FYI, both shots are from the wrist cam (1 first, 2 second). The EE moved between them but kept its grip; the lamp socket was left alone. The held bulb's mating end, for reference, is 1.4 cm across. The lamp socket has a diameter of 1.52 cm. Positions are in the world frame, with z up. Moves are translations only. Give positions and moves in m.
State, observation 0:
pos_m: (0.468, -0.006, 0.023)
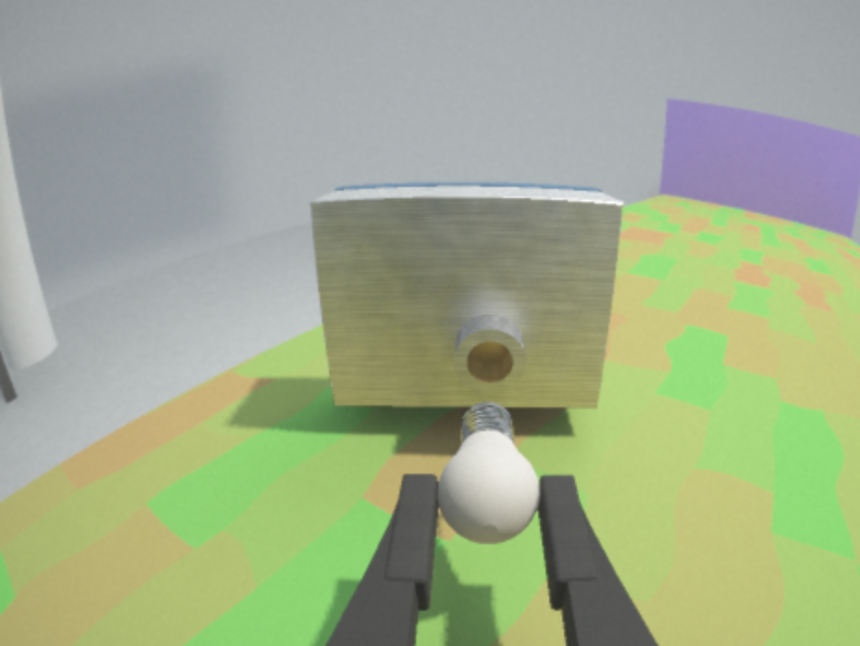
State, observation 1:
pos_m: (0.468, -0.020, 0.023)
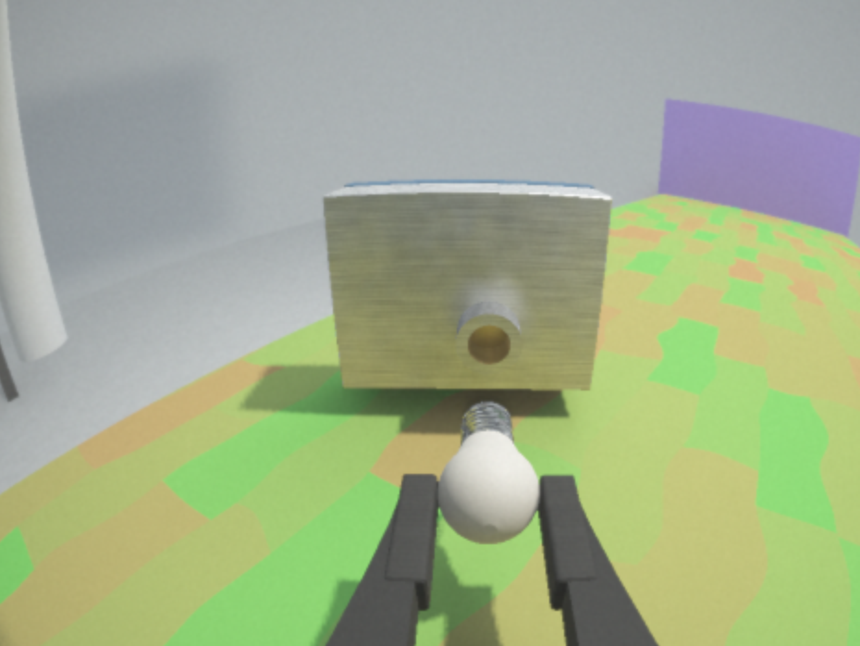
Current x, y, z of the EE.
(0.468, -0.020, 0.023)
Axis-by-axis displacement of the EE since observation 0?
(0.000, -0.014, 0.000)
